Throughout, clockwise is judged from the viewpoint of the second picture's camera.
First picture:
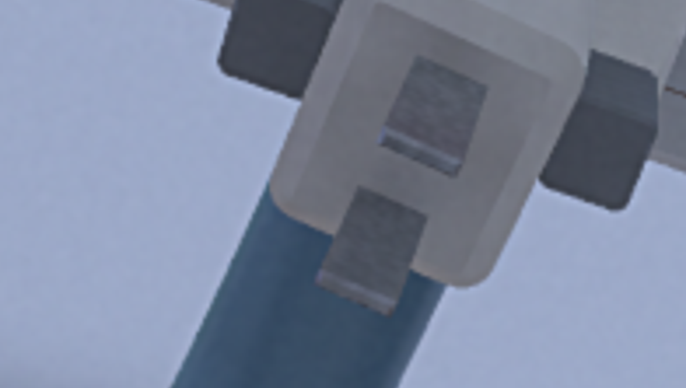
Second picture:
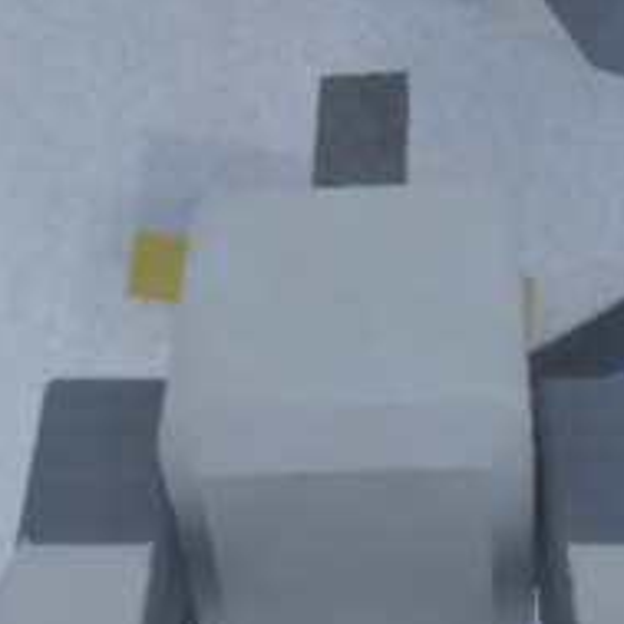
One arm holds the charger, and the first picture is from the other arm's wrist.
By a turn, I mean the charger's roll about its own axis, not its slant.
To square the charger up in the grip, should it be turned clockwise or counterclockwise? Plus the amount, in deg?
clockwise, 5°
